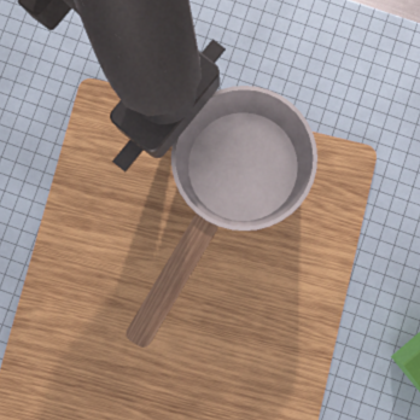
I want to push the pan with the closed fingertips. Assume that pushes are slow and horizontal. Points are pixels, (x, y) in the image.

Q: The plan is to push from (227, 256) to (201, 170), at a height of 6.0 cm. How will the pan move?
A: It slides, and turns clockwise by about 35° (seen from above).
